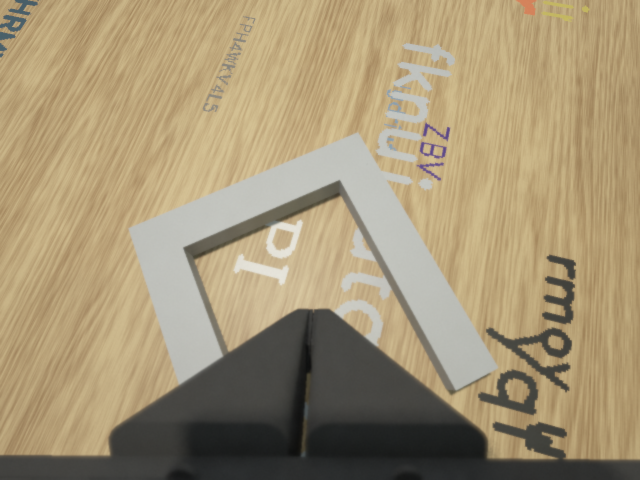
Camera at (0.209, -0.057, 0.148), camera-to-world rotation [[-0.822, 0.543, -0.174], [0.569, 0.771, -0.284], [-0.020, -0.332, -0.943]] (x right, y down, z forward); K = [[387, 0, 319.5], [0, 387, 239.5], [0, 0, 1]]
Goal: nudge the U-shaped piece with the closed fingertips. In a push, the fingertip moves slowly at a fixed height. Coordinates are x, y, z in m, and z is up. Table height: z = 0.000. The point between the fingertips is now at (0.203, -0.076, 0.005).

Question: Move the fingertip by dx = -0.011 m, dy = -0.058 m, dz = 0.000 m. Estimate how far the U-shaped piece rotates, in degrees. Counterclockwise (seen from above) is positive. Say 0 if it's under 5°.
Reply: 0
